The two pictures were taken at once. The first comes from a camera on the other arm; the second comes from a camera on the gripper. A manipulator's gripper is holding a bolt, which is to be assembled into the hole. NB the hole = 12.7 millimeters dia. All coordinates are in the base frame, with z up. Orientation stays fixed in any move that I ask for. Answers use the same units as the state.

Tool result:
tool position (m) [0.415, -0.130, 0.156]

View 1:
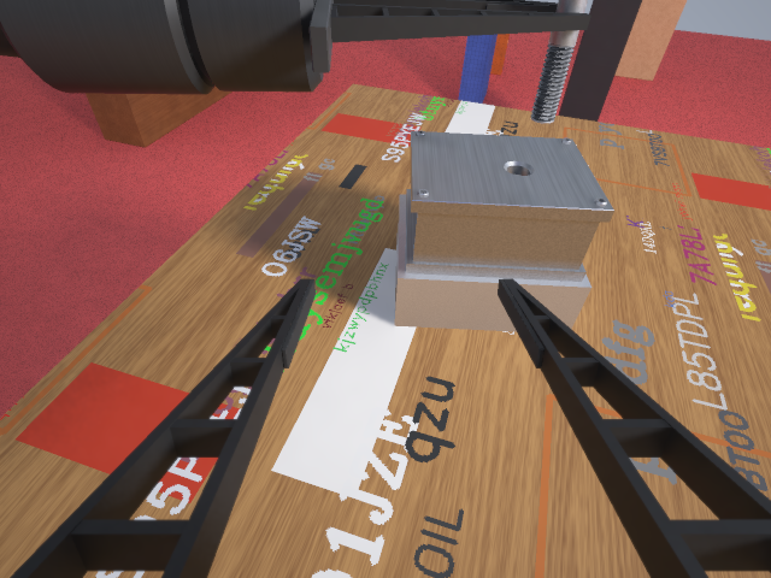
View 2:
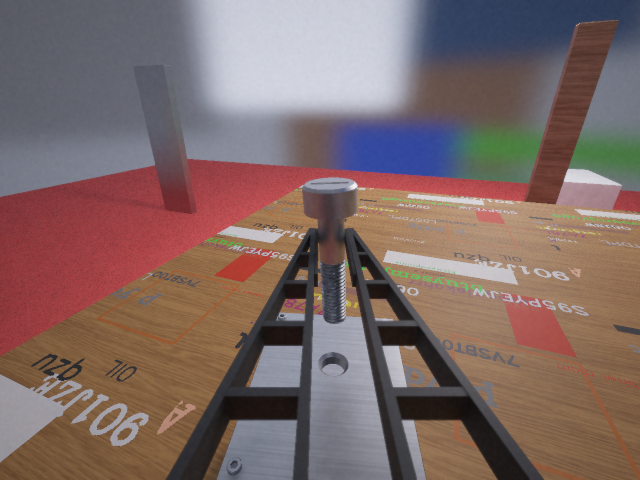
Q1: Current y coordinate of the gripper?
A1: -0.130
